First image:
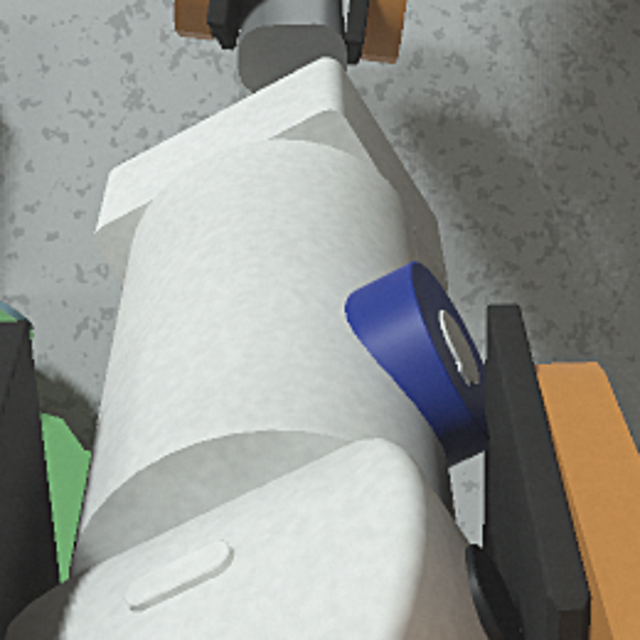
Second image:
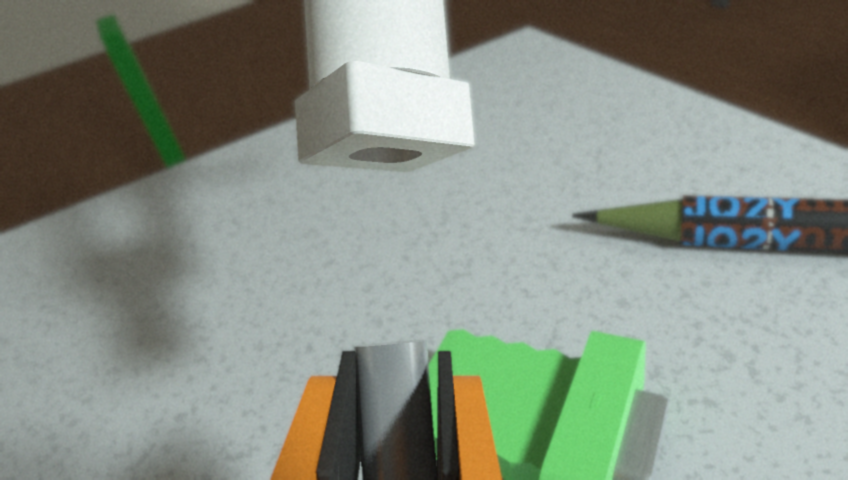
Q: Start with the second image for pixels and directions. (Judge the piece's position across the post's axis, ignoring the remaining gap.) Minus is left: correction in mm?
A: -1 mm

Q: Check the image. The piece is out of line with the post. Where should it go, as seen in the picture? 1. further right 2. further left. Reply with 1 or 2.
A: 2
